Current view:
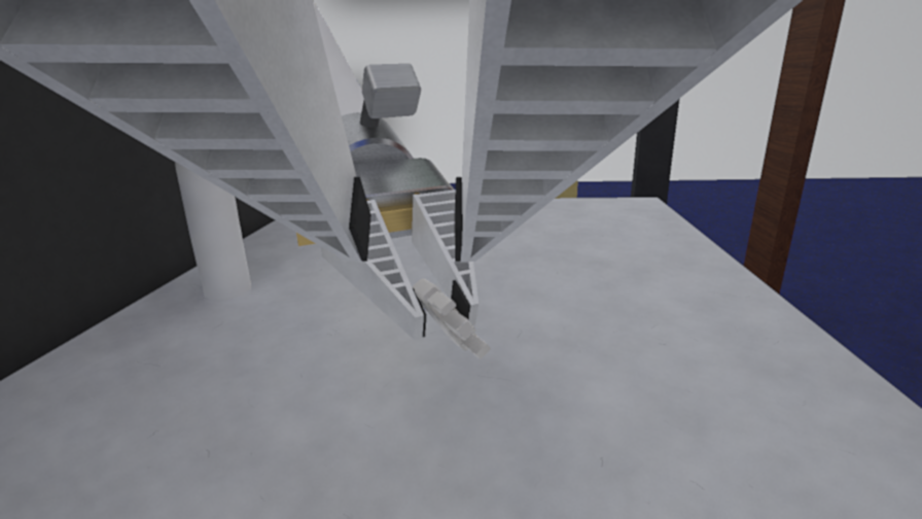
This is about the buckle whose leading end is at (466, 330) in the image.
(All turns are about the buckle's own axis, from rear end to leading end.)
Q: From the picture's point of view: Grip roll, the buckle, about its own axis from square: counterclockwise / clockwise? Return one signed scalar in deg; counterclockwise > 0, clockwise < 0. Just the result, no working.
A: 31
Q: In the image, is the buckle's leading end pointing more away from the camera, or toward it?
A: toward
